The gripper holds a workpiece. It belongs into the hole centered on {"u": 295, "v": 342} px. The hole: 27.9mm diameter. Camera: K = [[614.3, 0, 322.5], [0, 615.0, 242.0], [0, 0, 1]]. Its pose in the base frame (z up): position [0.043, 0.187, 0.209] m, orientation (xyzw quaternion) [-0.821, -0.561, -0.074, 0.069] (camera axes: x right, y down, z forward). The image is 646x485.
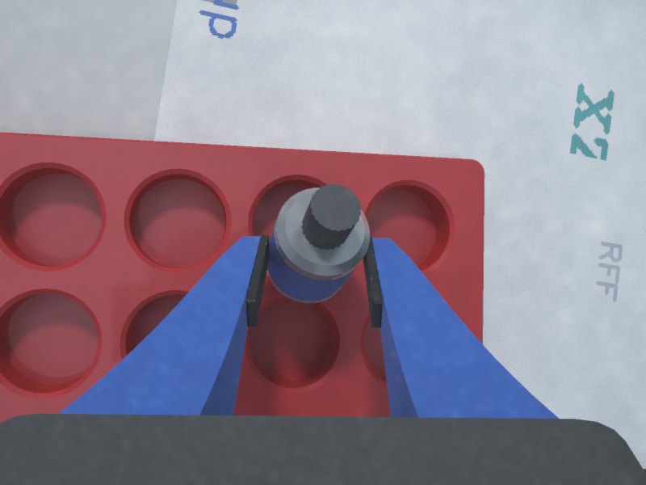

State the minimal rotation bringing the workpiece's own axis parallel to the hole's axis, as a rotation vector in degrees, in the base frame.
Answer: [9, 19, 0]
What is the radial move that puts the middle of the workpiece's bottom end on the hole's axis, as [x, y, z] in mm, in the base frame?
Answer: [20.8, -10.4, 0.0]
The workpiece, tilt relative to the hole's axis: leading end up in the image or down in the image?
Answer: down
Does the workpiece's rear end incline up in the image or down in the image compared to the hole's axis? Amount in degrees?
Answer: up, 20°
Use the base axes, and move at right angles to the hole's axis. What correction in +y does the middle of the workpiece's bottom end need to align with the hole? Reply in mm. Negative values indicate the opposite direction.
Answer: -10.4
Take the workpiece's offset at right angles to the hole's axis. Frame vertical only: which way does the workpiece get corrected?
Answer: Toward the bottom
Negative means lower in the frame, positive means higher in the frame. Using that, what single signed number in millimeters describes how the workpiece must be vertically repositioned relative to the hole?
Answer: -23.2 mm
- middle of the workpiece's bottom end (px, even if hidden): (305, 265)
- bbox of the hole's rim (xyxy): [249, 296, 340, 388]
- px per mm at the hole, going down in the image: 3.3
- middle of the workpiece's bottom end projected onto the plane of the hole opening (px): (302, 265)
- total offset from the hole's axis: 23.3 mm
